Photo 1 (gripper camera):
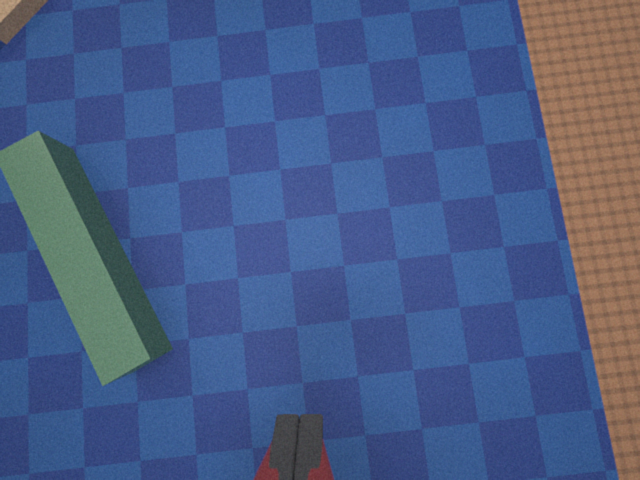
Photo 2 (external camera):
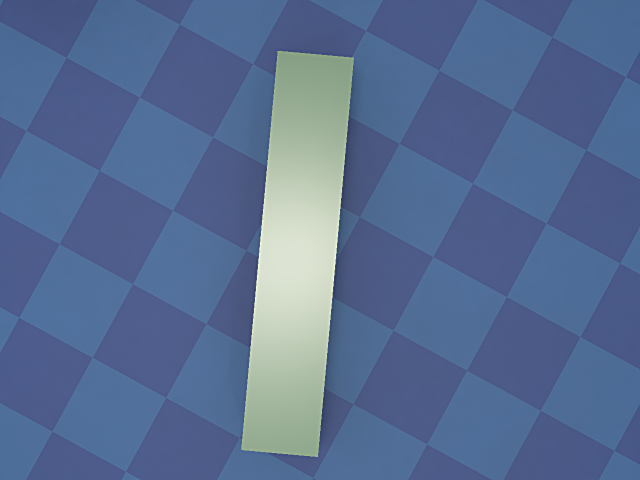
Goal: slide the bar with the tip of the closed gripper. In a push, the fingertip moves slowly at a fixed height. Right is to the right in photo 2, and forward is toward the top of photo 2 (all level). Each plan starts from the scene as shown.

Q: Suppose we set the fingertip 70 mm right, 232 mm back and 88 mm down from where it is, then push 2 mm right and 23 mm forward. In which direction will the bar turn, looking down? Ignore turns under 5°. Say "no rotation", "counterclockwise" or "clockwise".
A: no rotation

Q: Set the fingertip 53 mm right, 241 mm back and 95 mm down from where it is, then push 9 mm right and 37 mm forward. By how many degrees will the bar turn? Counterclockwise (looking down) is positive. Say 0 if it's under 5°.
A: 0

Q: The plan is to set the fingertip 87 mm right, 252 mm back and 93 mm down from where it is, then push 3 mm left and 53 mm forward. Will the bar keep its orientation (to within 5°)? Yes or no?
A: Yes

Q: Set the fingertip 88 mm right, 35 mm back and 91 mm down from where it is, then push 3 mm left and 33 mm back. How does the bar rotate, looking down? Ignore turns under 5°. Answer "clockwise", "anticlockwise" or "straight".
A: straight
